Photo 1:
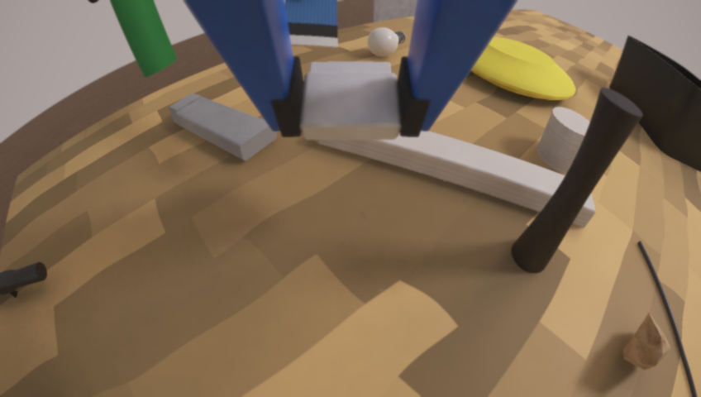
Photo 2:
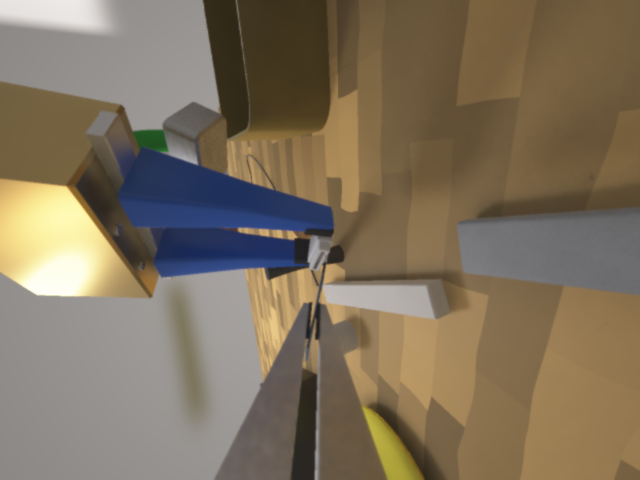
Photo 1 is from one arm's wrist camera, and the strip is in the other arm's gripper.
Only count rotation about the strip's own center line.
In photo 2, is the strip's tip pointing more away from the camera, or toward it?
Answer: away
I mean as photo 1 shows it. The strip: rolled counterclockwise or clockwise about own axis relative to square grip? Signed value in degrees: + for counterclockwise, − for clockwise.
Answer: 0
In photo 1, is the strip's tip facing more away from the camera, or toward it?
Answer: toward
